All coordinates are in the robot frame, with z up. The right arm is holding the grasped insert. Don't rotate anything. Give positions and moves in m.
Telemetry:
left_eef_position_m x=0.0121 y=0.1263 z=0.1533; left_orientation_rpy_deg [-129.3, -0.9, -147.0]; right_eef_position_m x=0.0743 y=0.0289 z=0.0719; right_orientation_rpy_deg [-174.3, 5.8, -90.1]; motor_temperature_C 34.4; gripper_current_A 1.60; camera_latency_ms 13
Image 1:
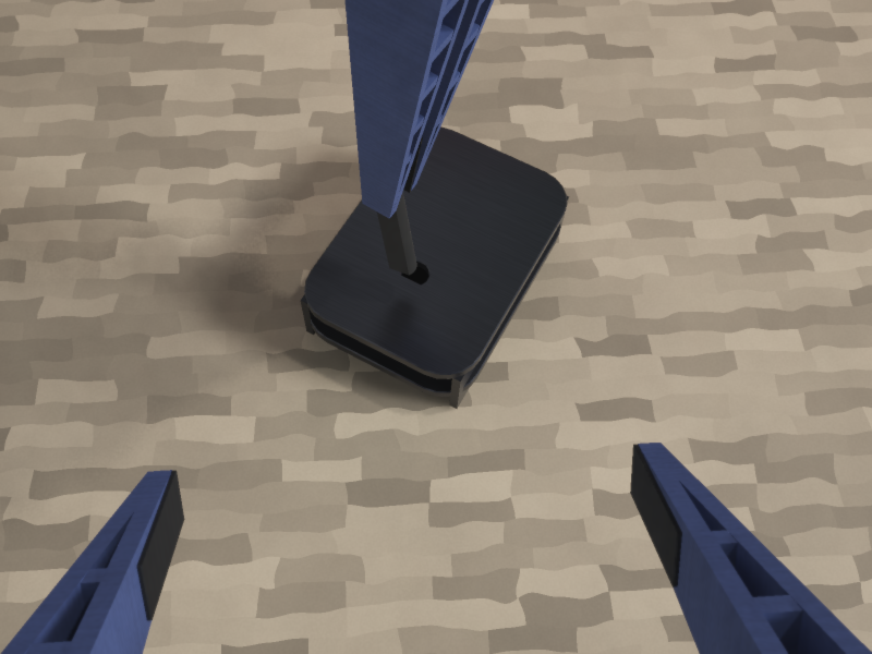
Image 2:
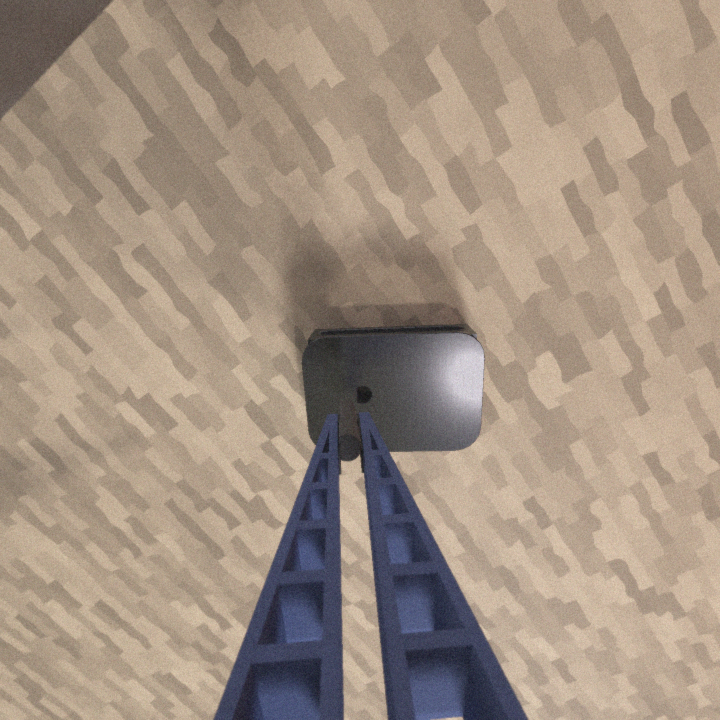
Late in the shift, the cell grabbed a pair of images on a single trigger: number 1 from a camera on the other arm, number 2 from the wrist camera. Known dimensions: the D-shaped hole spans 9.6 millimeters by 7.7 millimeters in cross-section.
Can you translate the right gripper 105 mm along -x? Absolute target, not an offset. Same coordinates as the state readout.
x=-0.0307 y=0.0289 z=0.0719

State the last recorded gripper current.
1.60 A

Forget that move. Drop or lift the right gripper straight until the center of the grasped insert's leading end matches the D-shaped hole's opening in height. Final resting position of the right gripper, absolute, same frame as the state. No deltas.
x=0.0743 y=0.0289 z=0.0573
